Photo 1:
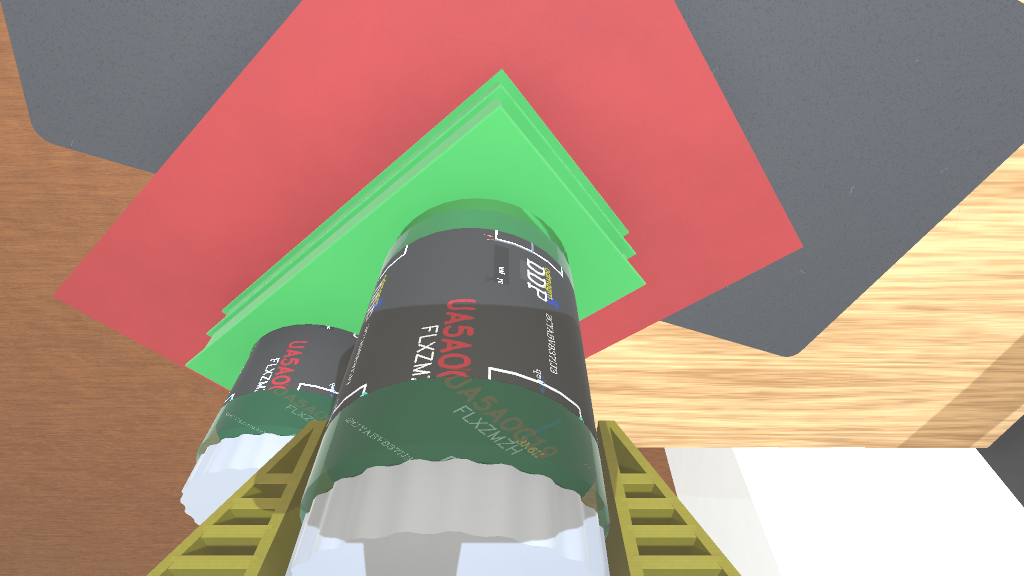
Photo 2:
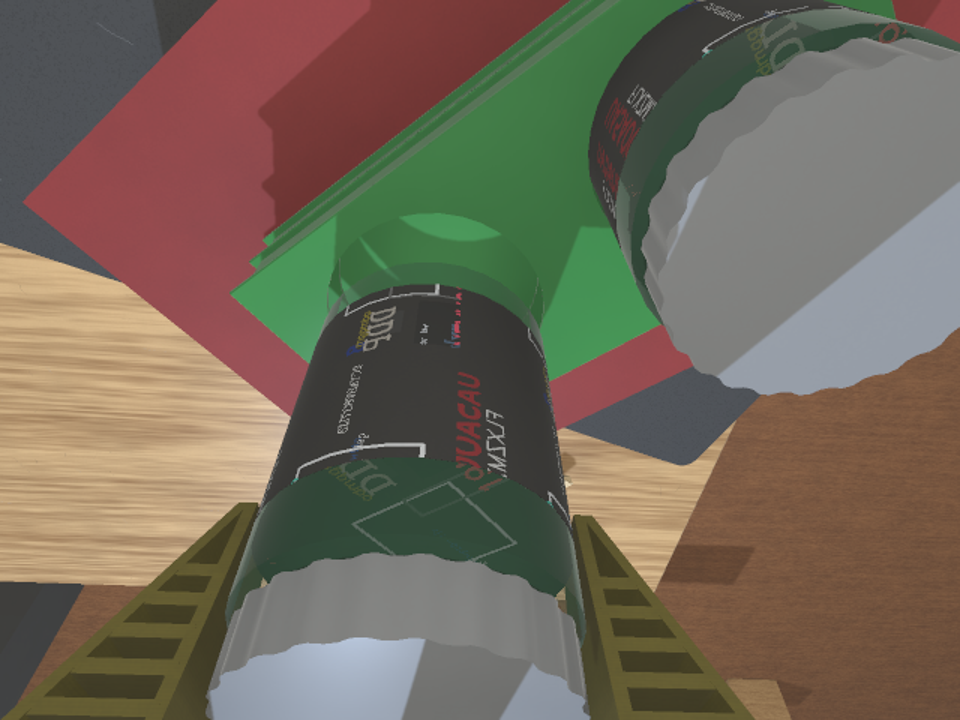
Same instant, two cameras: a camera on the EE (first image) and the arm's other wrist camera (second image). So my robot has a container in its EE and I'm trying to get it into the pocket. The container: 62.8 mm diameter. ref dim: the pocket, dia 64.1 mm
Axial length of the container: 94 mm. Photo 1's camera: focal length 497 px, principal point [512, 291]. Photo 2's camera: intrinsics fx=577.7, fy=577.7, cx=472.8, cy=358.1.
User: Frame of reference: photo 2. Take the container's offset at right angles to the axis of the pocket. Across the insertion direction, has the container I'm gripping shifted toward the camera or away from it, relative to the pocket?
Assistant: It has shifted away from the camera.

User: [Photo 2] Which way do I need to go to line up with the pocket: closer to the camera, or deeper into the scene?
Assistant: Closer to the camera.

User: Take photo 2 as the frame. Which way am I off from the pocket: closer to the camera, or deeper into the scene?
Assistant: Deeper into the scene.
